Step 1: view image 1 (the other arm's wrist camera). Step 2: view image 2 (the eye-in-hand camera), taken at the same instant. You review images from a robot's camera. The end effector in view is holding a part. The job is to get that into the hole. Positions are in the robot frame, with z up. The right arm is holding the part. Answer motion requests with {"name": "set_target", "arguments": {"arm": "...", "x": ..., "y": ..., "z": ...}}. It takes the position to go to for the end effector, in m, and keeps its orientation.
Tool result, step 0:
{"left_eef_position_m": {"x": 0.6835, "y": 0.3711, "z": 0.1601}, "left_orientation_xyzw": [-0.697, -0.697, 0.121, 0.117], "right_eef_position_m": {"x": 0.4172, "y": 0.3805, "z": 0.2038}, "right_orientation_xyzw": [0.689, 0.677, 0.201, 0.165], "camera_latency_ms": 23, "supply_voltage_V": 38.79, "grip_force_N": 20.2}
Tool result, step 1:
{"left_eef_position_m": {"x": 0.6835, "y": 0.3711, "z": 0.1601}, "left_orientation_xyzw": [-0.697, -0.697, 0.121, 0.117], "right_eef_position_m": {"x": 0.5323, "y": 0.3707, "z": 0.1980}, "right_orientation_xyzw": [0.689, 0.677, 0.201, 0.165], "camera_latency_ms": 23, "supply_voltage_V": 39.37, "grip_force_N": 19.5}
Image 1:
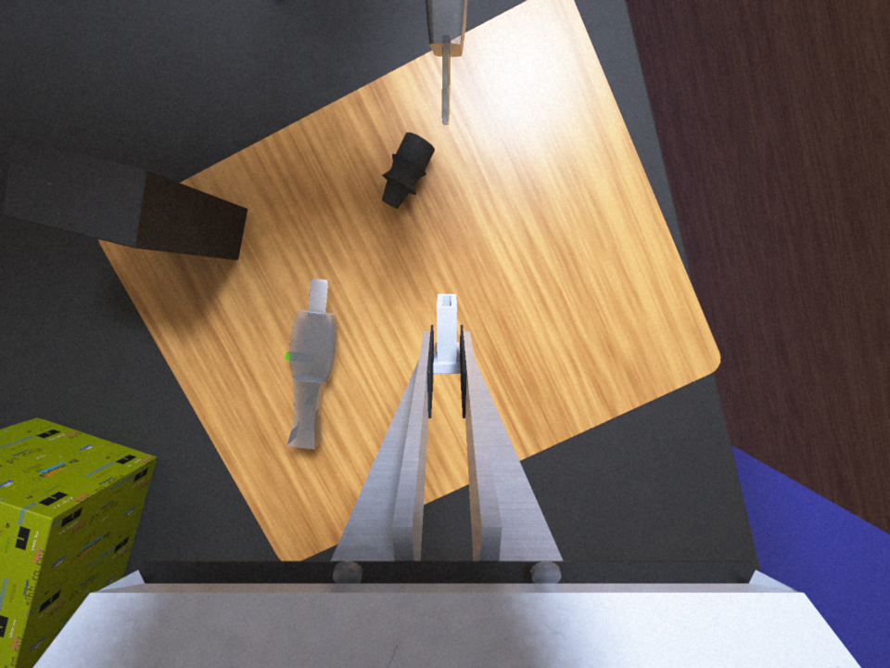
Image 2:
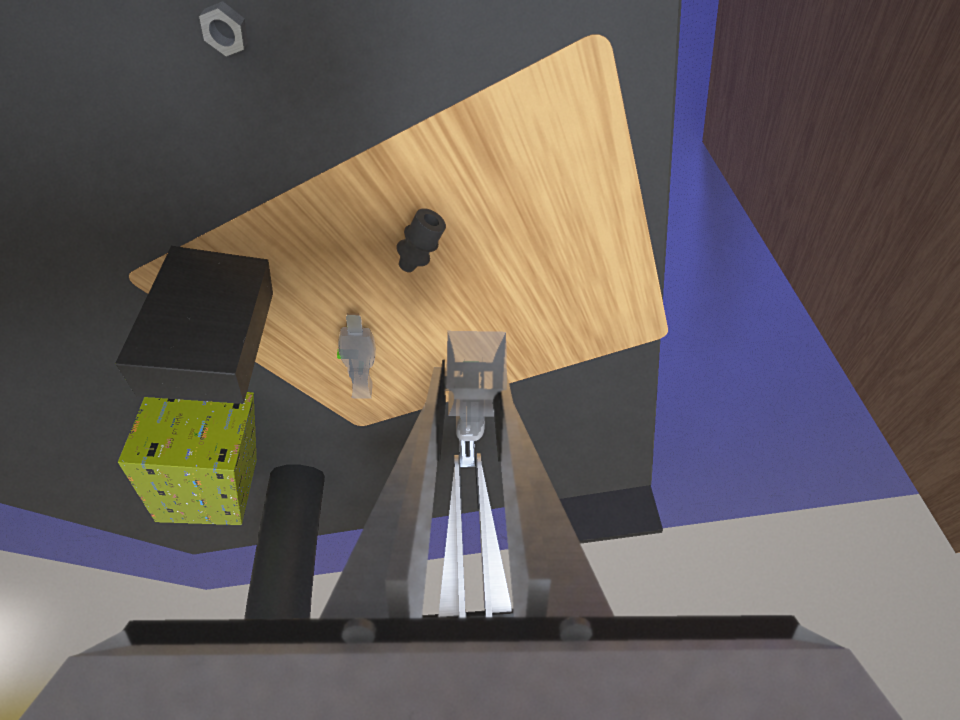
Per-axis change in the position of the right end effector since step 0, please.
{"x": 0.1151, "y": -0.0098, "z": -0.0058}
